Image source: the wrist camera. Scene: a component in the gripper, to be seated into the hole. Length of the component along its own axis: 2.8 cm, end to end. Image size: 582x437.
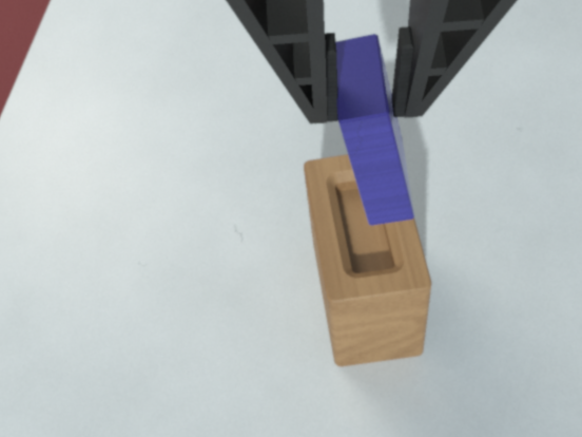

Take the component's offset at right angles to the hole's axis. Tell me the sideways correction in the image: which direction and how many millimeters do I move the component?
Left, 4.8 mm
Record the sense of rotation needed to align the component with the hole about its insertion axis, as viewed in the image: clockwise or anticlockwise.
anticlockwise
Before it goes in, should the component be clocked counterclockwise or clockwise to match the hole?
counterclockwise
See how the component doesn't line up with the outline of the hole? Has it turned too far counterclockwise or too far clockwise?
clockwise
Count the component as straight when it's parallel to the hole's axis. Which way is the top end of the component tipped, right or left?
It's tipped left.
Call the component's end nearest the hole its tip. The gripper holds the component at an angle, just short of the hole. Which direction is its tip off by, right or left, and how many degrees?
Right, 10 degrees
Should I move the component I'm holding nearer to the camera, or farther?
I should move it farther.
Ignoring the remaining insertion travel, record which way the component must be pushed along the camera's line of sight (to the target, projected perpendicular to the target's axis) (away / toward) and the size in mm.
Away, 4.7 mm
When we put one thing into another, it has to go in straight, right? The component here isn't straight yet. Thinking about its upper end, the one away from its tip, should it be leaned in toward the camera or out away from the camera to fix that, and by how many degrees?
In toward the camera, 11 degrees.
